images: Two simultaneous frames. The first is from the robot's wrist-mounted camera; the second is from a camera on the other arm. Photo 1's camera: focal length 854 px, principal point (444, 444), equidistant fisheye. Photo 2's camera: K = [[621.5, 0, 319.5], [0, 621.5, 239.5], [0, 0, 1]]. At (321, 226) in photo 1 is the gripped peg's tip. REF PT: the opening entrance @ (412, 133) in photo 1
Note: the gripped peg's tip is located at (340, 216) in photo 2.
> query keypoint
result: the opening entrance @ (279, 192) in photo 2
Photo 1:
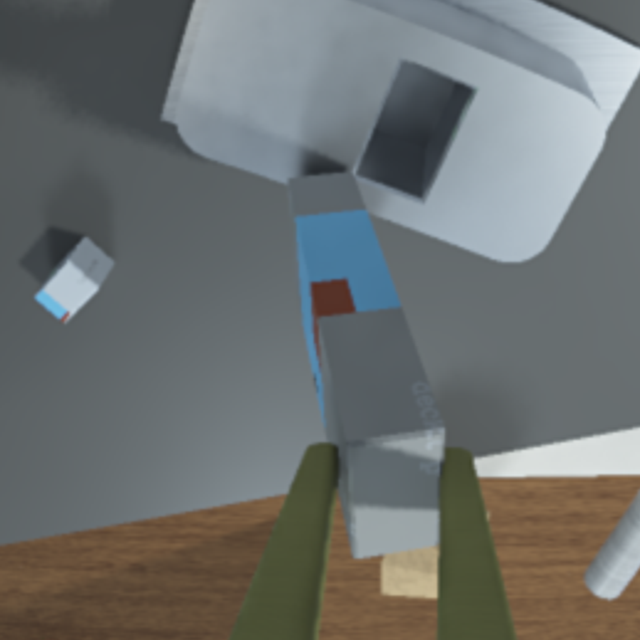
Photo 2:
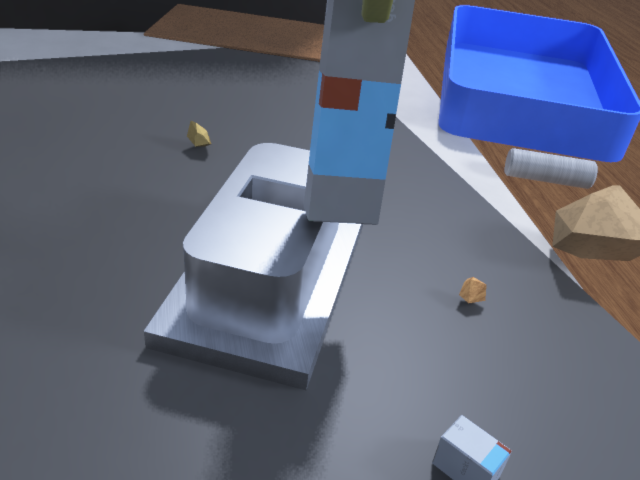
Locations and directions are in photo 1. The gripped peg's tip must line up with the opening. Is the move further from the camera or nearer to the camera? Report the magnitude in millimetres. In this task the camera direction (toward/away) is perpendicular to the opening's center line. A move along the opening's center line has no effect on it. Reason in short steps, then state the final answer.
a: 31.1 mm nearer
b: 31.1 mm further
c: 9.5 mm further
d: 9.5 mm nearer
Photo 1: tip at (321, 226), opening at (412, 133)
Photo 2: tip at (340, 216), opening at (279, 192)
Let g be the gap along the axis, d the offset away from photo 1's camera, and s the offset to the right in photo 1
s ≈ -18.5 mm
In photo 1 it looks 28.0 mm out along the axis: 0.35 g + 0.93 d + 0.11 s = 28.0
In photo 2 it looks -9.3 mm out along the axis: 0.84 g - 0.06 d + 0.54 s = -9.3
Solving: g = 3.0 mm, d = 31.1 mm
So: a
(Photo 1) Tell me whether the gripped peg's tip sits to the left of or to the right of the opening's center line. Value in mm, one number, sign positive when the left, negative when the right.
18.5
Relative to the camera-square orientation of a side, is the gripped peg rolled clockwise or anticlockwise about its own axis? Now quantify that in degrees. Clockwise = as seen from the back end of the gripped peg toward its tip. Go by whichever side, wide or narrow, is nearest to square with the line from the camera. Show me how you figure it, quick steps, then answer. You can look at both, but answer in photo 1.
Across its tip, its midline runs from (293, 229) to (350, 223)
Square to the camera, that would run from (294, 233) to (349, 218)
So it's rolled about 10° clockwise
So: clockwise, 10°
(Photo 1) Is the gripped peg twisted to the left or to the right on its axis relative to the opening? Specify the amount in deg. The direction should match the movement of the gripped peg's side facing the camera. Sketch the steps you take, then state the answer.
Across its tip, its midline runs from (293, 229) to (350, 223)
Matched to the opening, that would run from (294, 220) to (348, 232)
So it's rolled about 21° to the left
So: left, 21°
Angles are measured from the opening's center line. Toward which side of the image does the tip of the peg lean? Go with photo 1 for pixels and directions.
Left
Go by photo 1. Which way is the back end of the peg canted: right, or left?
It's canted right.
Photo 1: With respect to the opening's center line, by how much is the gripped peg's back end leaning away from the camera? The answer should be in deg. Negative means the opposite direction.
0
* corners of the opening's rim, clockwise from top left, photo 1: (402, 61), (473, 89), (421, 200), (354, 176)
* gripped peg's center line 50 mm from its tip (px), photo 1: (350, 333)
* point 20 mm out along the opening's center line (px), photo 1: (409, 162)
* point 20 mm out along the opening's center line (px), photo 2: (281, 157)
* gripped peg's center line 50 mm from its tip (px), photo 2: (354, 110)
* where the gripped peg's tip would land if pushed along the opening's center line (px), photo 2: (339, 222)
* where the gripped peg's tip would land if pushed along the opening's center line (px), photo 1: (323, 221)
